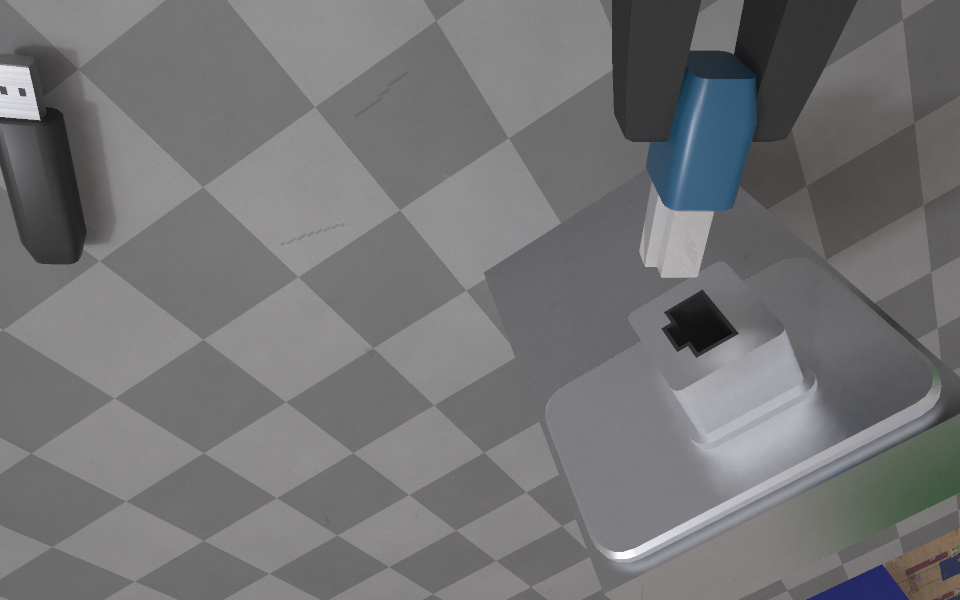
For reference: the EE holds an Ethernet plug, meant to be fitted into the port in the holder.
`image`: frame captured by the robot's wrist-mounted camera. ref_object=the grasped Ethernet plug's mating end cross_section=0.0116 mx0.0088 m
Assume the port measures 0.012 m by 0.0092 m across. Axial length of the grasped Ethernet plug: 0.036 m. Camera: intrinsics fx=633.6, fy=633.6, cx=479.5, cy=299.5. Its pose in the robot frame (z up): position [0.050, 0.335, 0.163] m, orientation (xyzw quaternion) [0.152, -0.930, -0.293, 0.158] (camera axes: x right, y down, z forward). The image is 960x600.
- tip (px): (671, 260)
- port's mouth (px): (699, 322)
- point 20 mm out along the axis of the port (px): (663, 252)
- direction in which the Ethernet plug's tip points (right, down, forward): [0.00, 0.80, 0.61]
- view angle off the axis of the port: 41°
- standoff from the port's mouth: 10.6 mm
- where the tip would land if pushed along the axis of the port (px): (688, 294)
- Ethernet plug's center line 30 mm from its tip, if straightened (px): (608, 136)
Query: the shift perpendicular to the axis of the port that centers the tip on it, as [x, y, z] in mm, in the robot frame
[0.9, 1.3, 7.4]
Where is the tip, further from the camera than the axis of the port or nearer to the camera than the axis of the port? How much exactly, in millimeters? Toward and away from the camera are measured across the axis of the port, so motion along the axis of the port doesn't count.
further, 7.6 mm
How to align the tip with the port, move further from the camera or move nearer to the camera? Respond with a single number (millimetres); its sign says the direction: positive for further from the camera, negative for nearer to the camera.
-7.6
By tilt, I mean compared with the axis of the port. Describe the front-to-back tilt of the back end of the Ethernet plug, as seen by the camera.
Leaning away from the camera
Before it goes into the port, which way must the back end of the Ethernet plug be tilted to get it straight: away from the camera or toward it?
The back end must be tilted 5° toward the camera.
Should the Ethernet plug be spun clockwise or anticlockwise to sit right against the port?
anticlockwise
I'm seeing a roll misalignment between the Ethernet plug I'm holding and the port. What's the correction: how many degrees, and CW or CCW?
12° CCW
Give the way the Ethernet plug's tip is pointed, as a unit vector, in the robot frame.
[-0.38, 0.92, 0.00]
